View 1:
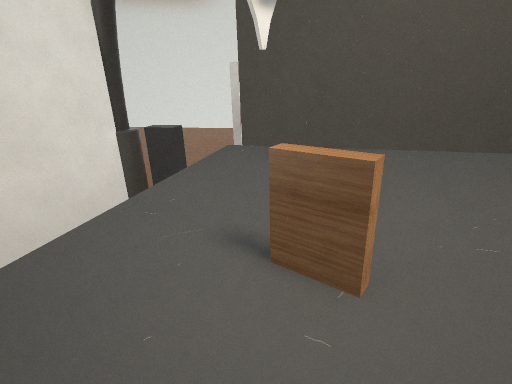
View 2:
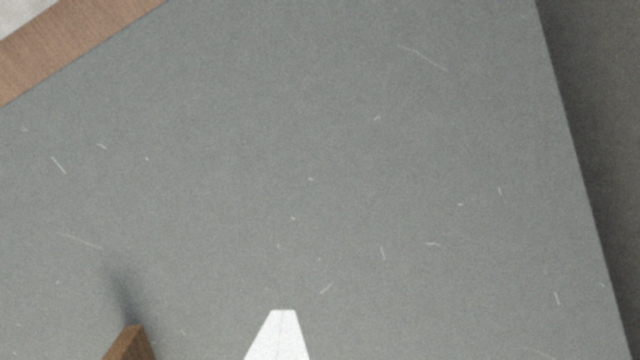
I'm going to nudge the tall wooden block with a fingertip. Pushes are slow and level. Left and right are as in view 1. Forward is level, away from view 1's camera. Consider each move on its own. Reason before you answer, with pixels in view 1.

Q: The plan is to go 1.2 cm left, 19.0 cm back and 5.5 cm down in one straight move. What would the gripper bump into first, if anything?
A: Path of the gripper's tip: (262, 49) to (253, 110)
Height above the table: 15.8 cm to 10.3 cm
Nothing is in the way.
Answer: Nothing

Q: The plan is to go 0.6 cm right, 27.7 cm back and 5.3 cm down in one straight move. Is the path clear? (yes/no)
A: Path of the gripper's tip: (262, 49) to (294, 122)
Height above the table: 15.8 cm to 10.5 cm
Nothing is in the way.
Answer: yes
